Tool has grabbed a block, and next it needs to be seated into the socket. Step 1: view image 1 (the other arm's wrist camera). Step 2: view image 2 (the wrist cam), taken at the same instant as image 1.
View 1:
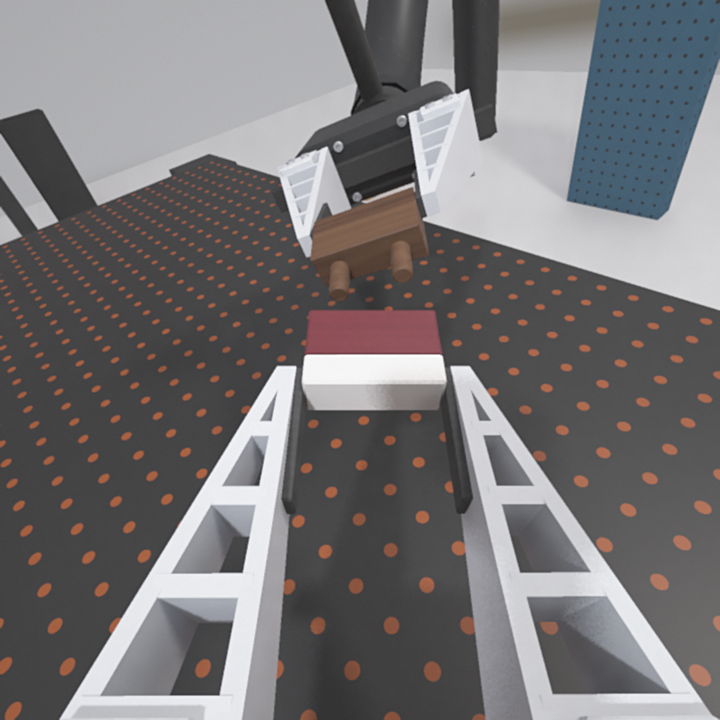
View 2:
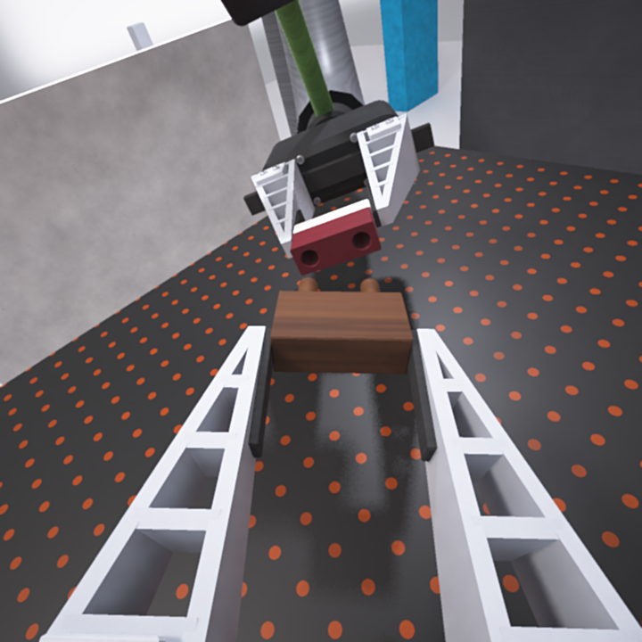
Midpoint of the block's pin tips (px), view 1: (370,285)
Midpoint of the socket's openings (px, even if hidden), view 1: (371,326)
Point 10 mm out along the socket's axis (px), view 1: (371,302)
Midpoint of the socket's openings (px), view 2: (335,249)
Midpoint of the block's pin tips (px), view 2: (338,285)
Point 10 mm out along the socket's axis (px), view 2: (335,262)
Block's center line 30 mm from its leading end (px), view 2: (340,339)
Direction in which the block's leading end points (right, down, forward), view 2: [0.02, -0.60, 0.80]
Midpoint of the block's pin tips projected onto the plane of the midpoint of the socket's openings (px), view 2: (338,256)
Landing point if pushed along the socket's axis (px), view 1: (371,334)
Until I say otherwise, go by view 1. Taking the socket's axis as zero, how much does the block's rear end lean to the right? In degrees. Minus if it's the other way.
0
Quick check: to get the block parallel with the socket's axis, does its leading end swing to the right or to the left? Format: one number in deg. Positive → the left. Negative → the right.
0
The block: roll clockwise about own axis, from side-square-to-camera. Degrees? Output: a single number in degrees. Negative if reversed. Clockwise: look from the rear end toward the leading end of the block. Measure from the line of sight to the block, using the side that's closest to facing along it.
19
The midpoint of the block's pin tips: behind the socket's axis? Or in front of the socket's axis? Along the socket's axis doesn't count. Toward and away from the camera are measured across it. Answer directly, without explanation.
Behind
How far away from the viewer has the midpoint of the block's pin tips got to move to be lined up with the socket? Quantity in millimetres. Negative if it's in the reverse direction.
-3
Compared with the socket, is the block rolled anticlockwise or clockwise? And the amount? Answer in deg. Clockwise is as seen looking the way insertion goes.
Clockwise, 21°
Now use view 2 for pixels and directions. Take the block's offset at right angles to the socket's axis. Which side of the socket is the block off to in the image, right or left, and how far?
Right, 1 mm
